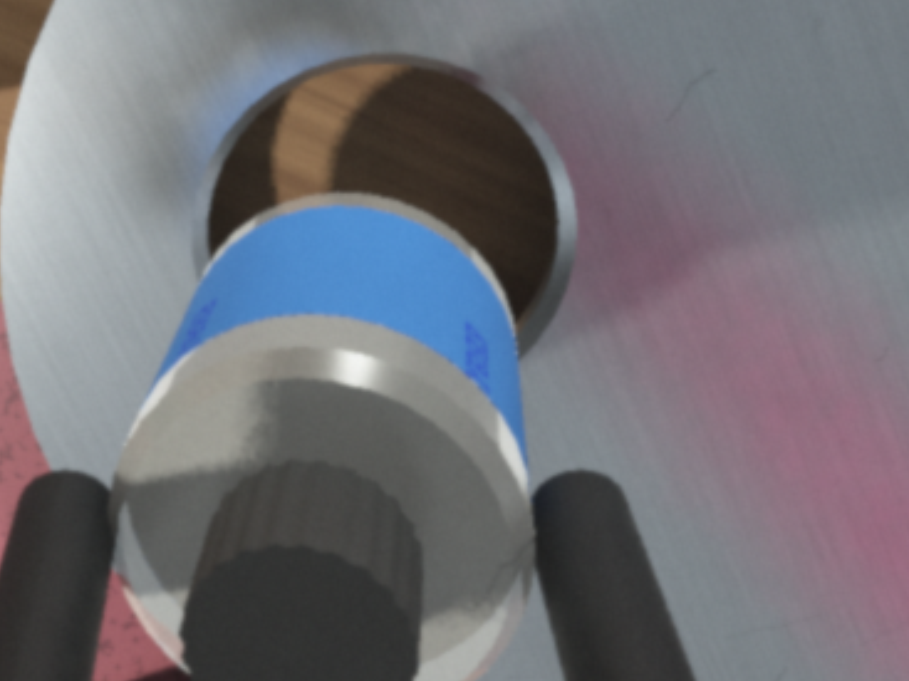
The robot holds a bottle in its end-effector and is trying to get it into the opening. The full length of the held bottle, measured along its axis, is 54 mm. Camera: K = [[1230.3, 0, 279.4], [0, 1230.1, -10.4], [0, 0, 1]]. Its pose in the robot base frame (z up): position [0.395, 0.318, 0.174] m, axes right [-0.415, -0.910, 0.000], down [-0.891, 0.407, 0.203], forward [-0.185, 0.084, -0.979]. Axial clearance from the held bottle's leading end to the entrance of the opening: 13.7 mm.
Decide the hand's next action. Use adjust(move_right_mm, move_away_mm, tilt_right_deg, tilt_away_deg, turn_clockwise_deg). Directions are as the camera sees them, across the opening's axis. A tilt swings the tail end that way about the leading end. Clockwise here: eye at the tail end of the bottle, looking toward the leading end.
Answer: adjust(6.3, -6.6, 8, 1, 0)
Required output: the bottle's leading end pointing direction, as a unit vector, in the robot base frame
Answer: [-0.05, -0.13, -0.99]
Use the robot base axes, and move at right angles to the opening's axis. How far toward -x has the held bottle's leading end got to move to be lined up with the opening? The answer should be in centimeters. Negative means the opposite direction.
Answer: -0.47
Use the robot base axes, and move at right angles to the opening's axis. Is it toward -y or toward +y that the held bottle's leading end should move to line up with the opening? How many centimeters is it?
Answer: 0.78 cm -y
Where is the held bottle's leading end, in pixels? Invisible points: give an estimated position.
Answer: (351, 338)
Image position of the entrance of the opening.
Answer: (384, 239)
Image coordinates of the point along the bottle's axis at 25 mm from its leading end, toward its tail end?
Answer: (331, 452)
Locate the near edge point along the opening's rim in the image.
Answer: (357, 70)
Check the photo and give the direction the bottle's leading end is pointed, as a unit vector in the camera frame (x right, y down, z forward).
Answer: [0.14, -0.21, 0.97]
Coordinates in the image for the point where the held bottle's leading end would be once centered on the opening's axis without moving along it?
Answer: (393, 283)
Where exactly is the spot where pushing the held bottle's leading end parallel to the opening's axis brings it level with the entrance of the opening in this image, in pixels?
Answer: (346, 290)
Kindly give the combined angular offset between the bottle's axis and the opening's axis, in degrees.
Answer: 8
